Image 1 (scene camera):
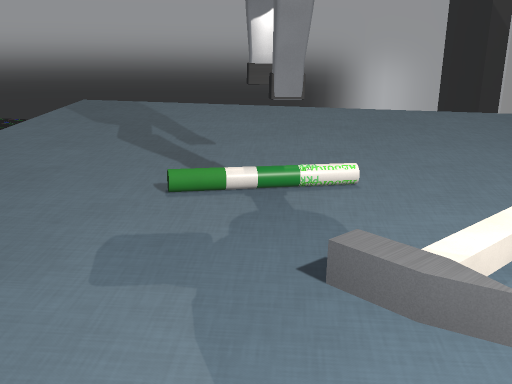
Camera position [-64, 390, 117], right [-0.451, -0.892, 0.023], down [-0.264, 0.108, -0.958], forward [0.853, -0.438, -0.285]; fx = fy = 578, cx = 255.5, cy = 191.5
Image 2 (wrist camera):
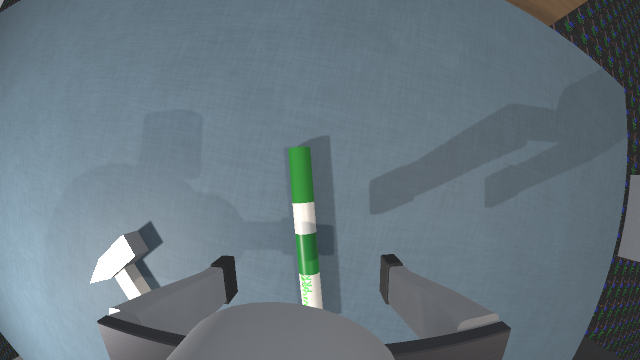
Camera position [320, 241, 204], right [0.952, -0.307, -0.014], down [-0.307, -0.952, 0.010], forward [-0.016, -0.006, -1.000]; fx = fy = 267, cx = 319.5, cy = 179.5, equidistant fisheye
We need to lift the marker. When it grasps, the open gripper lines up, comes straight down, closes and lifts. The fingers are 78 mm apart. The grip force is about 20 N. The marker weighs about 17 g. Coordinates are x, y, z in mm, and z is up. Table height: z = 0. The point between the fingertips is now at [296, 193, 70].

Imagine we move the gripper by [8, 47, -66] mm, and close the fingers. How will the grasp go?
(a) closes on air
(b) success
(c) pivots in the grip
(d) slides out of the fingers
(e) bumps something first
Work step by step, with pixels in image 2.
Open fingertips: [252, 185] and [354, 183]
Their height above the table: 3 mm
Way in: clear.
The fingers overlap it by 13 mm from their tips.
Width at the pads: 16 mm
Once gripped, the pads press on it head-on.
Weight: about 17 g
Center of mass: [306, 241], 43 mm horizontally from the middle of where it's gripped
The pads can hold that.
Answer: b

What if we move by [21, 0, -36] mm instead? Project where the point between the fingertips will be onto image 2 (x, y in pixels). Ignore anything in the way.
[340, 247]

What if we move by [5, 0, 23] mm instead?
[313, 292]

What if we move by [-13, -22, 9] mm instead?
[296, 324]

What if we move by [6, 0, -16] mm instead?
[318, 263]

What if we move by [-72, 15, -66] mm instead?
[222, 251]

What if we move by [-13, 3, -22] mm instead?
[286, 265]

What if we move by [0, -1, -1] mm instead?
[307, 276]
